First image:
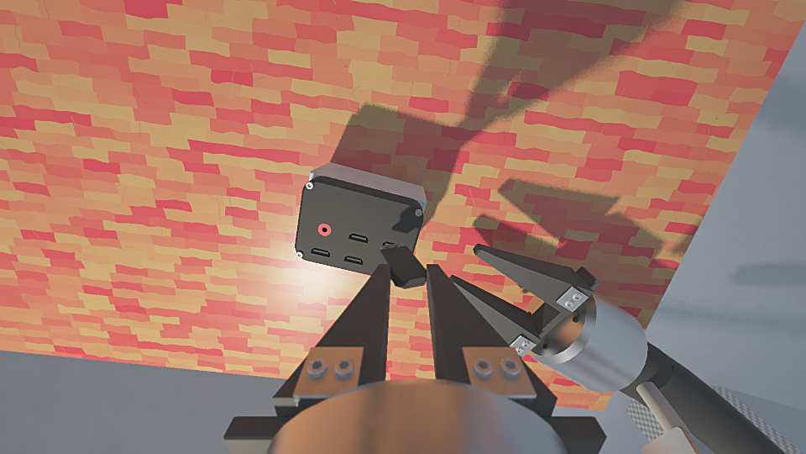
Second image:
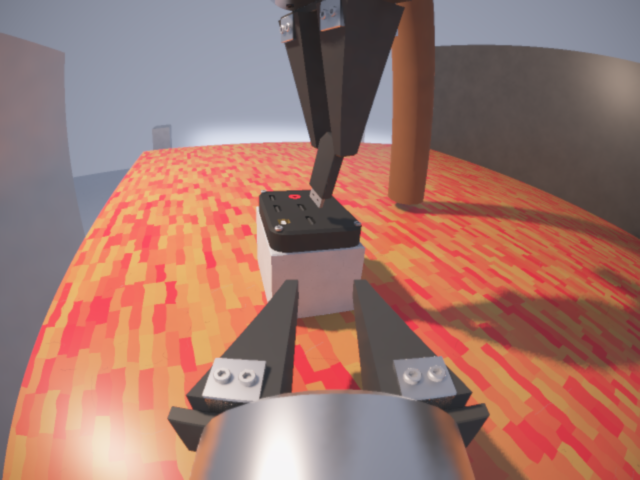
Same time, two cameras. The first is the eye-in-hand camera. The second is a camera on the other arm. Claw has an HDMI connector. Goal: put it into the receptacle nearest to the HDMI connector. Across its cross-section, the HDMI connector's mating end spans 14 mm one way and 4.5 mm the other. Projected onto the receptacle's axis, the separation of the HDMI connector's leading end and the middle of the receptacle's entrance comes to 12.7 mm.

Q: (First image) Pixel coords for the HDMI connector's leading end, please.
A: (390, 247)
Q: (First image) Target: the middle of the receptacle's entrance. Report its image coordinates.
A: (392, 246)
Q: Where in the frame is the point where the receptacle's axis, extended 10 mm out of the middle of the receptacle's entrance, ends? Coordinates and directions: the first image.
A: (391, 251)
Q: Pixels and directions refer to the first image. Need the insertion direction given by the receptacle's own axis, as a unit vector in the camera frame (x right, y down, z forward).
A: [0.01, -0.34, 0.94]
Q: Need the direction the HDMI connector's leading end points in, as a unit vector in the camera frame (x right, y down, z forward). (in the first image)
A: [-0.31, -0.33, 0.89]
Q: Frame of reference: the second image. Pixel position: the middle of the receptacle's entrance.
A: (310, 220)
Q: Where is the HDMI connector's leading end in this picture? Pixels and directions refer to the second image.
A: (316, 201)
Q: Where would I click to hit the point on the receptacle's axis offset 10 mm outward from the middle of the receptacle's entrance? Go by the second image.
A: (311, 206)
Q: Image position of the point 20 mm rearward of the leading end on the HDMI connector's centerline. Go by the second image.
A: (323, 177)
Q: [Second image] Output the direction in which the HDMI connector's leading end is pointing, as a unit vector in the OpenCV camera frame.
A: [-0.22, 0.72, 0.66]
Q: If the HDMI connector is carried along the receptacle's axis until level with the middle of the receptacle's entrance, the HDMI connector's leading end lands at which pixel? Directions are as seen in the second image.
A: (315, 218)
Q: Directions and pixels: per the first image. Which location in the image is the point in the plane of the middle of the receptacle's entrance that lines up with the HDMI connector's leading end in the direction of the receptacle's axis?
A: (390, 240)
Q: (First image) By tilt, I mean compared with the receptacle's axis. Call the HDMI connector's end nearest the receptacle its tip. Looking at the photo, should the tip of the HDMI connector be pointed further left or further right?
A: It should be pointed further right.
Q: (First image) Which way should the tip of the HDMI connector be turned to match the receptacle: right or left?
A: Right
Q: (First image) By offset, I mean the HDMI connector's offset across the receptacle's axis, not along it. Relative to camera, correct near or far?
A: Far
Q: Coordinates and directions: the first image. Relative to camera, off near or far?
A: Near
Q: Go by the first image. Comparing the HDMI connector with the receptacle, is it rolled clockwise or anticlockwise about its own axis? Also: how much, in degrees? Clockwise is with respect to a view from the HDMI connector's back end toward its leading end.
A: Anticlockwise, 15°
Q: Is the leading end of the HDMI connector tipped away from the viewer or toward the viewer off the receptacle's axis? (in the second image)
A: Away
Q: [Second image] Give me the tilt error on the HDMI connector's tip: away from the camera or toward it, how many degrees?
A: Away from the camera, 16°
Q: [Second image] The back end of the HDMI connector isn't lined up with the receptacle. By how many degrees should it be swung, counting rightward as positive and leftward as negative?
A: -9°
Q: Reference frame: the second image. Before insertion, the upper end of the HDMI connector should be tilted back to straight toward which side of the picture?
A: Left
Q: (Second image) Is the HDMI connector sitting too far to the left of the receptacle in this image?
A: No
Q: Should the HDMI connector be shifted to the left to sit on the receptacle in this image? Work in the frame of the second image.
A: Yes
